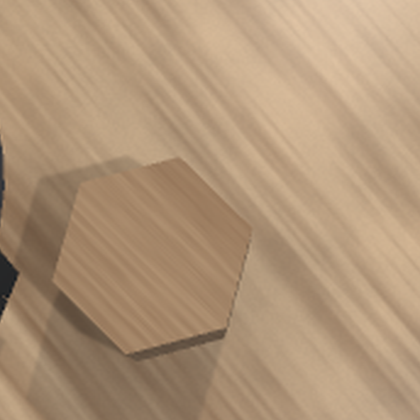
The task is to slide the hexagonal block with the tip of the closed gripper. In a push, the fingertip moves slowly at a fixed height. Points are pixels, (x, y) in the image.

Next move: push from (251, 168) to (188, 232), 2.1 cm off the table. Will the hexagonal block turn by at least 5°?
No
